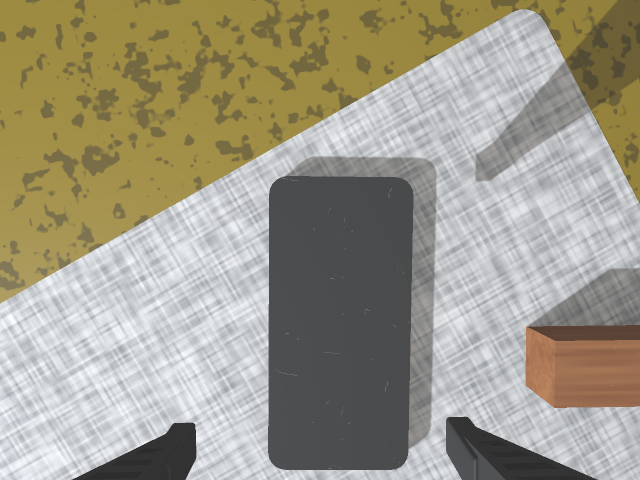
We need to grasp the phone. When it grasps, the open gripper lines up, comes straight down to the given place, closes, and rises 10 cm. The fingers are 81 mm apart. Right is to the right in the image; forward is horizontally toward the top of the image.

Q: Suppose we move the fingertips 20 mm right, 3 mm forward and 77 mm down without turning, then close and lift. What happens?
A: A finger hits the phone on the way in.

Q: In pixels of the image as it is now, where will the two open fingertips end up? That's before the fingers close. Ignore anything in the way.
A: (279, 353) and (436, 350)

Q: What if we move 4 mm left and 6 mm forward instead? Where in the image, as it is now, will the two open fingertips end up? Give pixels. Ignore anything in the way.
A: (183, 423) and (433, 418)

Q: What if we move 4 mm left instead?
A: (184, 440) and (433, 435)

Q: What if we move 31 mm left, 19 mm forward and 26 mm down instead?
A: (133, 355) and (344, 351)

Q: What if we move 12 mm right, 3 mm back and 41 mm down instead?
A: (253, 395) and (442, 391)

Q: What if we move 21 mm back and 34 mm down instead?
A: (221, 447) and (418, 442)

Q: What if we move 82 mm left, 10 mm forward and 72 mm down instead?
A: (73, 344) and (237, 341)

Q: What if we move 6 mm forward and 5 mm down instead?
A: (200, 416) and (441, 411)
